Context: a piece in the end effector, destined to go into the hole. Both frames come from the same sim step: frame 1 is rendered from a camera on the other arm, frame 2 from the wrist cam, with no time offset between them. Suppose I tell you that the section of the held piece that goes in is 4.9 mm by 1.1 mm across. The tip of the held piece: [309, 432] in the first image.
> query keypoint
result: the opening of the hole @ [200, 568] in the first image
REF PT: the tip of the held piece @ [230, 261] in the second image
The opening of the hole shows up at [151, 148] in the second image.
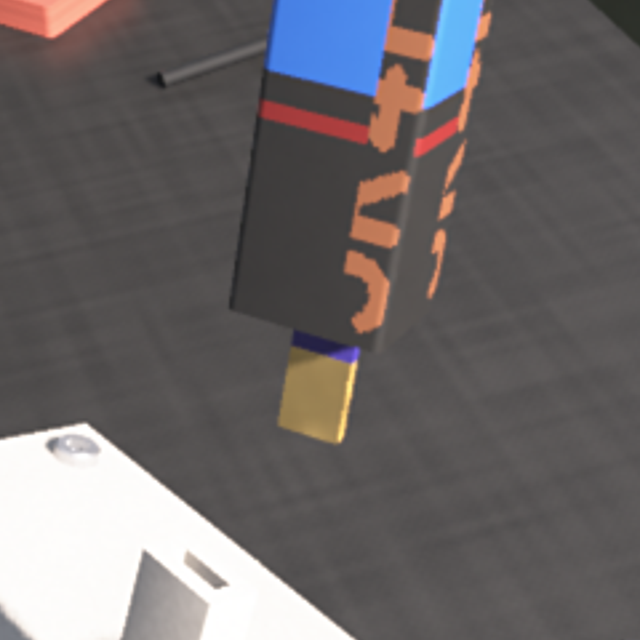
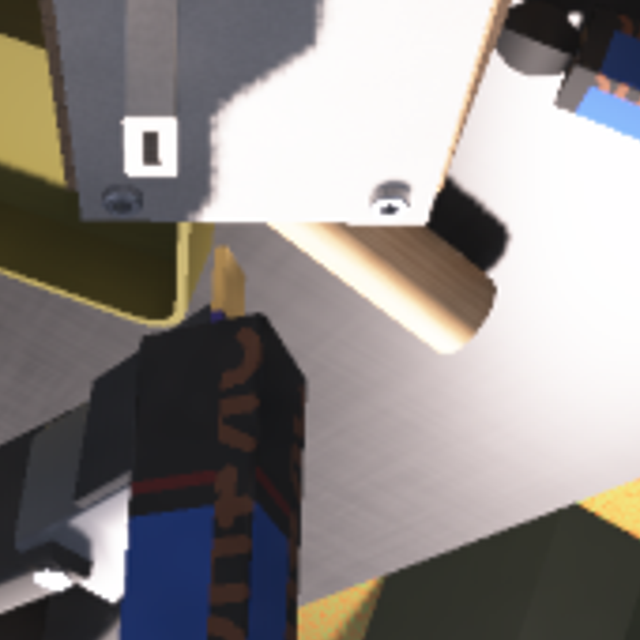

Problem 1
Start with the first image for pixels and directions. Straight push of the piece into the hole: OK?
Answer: Not yet. Swing the piece's back end 6° right, pivoting on its leading end. Roll it 24° clockwise, as seen from its back end. Shift the piece 5.2 mm left and 5.2 mm towards the camera. Then slide it straight in.
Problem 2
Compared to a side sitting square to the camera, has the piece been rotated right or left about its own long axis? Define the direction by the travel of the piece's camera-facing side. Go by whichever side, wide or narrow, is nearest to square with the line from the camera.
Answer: Left
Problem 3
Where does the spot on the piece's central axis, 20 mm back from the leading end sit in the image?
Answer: [354, 176]
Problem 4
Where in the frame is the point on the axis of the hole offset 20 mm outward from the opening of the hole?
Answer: [263, 332]
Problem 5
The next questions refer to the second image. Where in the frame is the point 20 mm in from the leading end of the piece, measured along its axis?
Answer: [219, 460]
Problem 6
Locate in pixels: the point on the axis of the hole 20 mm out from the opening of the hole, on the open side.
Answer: [148, 351]
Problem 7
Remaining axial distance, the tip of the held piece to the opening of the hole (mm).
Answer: 10.9 mm
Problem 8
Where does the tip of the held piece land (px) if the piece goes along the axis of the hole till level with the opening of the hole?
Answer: [231, 152]
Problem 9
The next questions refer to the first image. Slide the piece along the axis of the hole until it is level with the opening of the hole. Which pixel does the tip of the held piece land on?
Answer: [275, 553]
